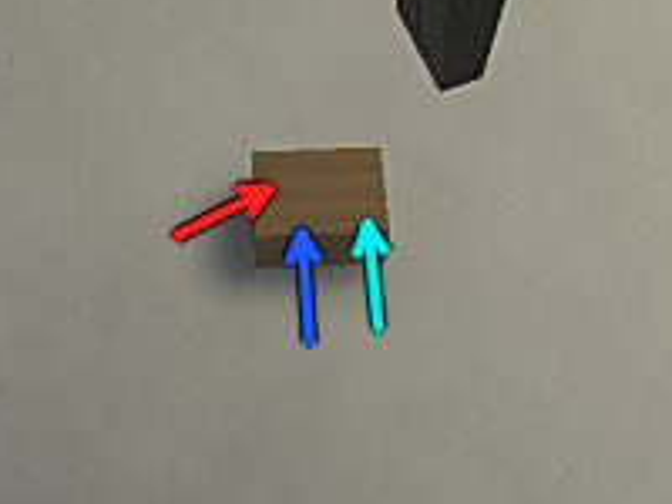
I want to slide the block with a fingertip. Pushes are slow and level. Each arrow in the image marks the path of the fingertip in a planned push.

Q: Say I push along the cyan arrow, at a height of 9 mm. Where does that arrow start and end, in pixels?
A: From [378, 327] to [368, 224]

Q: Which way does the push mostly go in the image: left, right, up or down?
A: up

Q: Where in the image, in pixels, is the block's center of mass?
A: [318, 207]

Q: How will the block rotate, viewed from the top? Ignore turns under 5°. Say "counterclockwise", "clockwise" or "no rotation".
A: counterclockwise
